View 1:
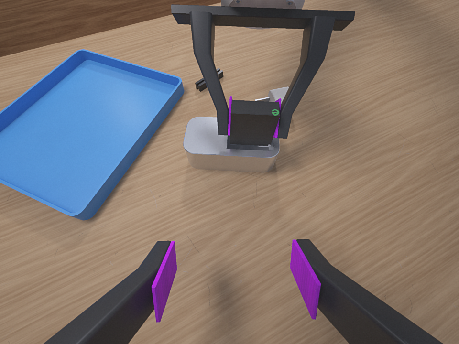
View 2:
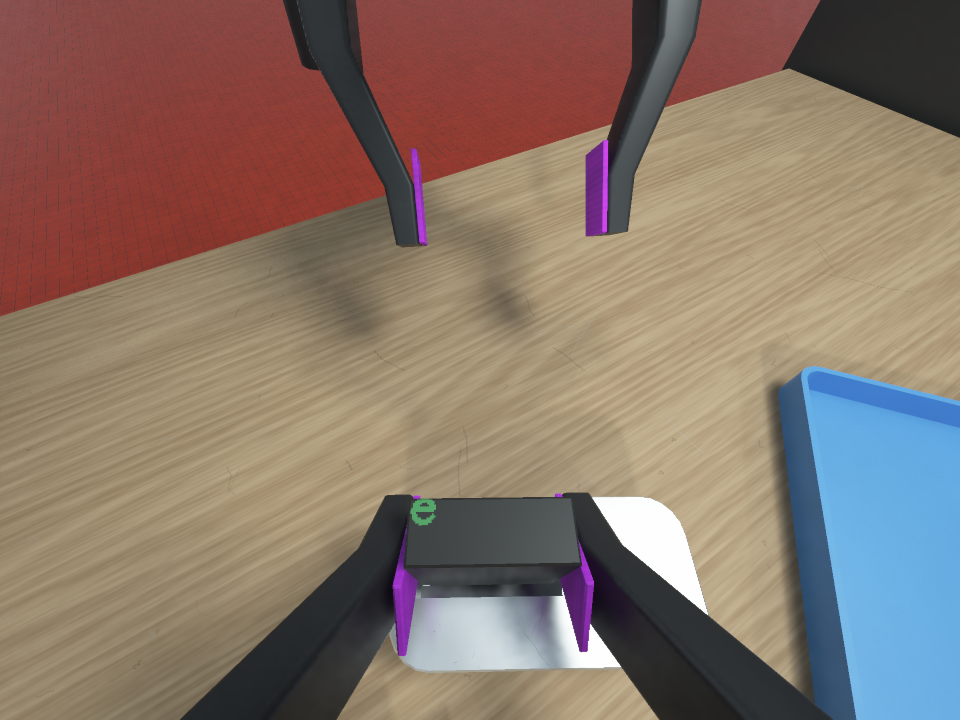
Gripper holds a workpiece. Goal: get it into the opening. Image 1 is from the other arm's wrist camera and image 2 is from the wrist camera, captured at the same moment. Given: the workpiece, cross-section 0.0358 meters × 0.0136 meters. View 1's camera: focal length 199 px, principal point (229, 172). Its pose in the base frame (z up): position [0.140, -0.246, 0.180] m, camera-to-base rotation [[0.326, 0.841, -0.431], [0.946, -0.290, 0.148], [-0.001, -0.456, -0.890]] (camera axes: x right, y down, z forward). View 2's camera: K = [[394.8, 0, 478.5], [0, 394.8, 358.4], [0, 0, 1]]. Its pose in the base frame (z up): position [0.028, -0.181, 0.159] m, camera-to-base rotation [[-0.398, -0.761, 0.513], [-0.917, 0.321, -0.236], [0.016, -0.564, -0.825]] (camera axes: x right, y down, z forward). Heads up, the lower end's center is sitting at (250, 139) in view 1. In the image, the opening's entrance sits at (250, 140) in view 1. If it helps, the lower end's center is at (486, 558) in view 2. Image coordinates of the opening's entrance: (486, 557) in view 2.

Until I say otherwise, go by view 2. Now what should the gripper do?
It's lined up and straight, so guide it straight in.
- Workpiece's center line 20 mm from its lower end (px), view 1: (252, 124)
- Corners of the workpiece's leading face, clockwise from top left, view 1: (231, 132), (269, 134), (269, 146), (230, 143)
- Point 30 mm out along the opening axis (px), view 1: (253, 118)
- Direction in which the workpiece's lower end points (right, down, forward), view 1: [0.00, 0.46, 0.89]
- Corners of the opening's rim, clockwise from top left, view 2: (416, 521), (554, 519), (562, 595), (411, 598)
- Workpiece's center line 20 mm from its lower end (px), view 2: (489, 546)
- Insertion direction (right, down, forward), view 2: [-0.02, 0.56, 0.83]
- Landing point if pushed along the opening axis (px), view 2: (486, 558)
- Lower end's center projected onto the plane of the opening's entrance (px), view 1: (250, 140)
